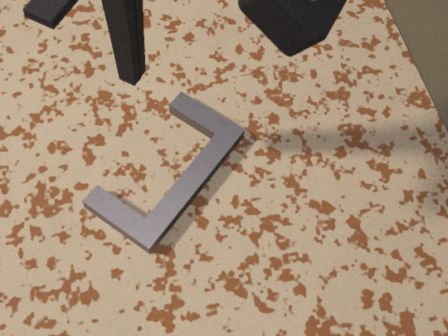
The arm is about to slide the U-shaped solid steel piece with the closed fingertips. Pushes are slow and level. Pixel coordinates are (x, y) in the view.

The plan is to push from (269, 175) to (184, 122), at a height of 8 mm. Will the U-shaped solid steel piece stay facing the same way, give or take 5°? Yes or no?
No
